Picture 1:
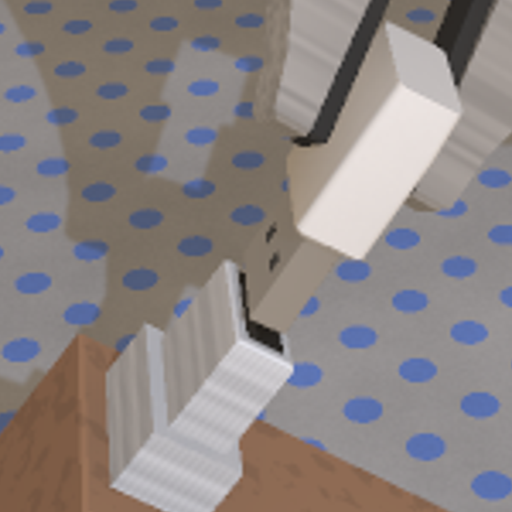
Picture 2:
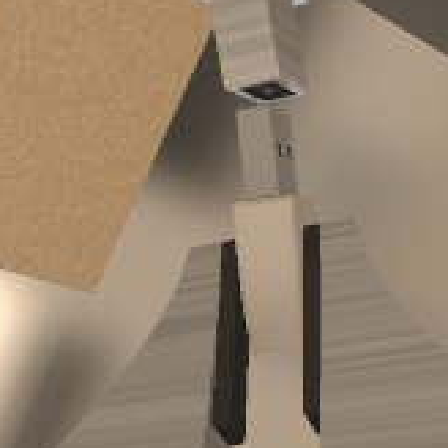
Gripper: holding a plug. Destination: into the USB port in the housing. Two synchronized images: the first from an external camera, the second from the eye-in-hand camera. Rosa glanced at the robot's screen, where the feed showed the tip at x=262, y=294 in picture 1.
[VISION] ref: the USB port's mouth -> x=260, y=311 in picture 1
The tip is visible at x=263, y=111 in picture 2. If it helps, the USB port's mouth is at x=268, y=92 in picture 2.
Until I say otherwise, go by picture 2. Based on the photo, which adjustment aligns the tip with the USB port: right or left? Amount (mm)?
1.2 mm right

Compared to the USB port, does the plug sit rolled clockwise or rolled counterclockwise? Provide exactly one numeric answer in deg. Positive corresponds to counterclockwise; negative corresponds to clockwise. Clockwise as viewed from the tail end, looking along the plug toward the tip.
-1.9

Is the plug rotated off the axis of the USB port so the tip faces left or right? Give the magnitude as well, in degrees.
3.4 degrees right

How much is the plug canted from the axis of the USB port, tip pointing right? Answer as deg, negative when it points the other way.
3.4

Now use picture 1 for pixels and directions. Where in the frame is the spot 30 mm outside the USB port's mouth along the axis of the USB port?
x=423, y=106

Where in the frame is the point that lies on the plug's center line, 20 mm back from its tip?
x=361, y=154

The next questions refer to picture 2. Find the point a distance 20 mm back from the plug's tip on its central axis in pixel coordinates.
x=280, y=258

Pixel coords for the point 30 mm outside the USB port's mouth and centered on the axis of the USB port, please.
x=307, y=311

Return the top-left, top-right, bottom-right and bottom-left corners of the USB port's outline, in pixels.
x=237, y=89, x=272, y=81, x=297, y=94, x=265, y=101

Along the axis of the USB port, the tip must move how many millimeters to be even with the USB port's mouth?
2.3 mm

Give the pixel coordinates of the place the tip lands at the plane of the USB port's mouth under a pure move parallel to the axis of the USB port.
x=260, y=94

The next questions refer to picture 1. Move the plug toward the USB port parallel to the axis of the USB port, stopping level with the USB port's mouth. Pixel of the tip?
x=250, y=309
